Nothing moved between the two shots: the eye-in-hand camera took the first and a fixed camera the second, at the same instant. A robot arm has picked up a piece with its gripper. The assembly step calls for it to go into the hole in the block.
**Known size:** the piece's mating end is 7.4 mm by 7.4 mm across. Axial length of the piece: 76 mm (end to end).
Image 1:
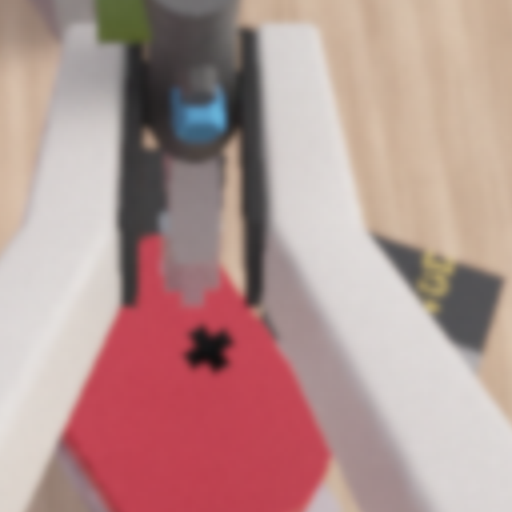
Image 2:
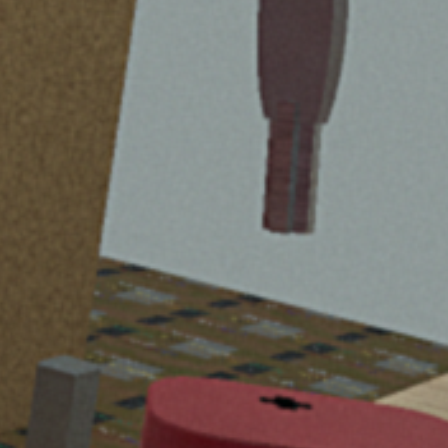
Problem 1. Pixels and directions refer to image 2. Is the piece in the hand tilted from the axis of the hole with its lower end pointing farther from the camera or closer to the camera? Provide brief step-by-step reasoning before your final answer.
If it were straight, the piece would be seen about 81° from end-on
It's seen about 83° from end-on
Its top leans 83 - 81 = 2° farther from the camera, so its lower end points closer to the camera
So: Closer

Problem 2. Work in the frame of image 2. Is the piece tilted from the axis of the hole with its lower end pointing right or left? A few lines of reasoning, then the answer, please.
Lower end at (287, 231)
30 mm back along its center line: (301, 29)
If it were straight, that would be at (318, 32)
The difference has a component of 17.1 px left
At about 6.75 px/mm, that's 17.1 / 6.75 = 2.5 mm
Its top leans asin(2.5 / 30) = 5° that way, so its lower end points right
So: Right

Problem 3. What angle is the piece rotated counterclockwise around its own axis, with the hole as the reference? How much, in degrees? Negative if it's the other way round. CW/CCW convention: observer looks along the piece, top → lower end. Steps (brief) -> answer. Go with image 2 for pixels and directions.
Across its lower end, its midline runs from (265, 228) to (310, 234)
Matched to the hole, that would run from (263, 229) to (312, 233)
So it's rolled about 28° clockwise
So: -28

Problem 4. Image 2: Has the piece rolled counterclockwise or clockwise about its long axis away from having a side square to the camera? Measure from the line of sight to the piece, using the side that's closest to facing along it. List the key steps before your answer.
Across its lower end, its midline runs from (265, 228) to (310, 234)
Square to the camera, that would run from (263, 229) to (312, 233)
So it's rolled about 24° clockwise
So: Clockwise
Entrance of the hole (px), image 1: (208, 348)
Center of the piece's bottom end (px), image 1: (190, 282)
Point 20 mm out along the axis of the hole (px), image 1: (210, 313)
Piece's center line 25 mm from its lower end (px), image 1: (191, 201)
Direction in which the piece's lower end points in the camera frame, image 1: [0.00, 0.51, 0.86]
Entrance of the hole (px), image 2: (285, 403)
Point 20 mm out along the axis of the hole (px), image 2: (306, 272)
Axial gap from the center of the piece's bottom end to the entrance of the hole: 25.9 mm
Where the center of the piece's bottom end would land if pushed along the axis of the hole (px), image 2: (261, 400)
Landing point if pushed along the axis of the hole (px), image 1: (191, 331)
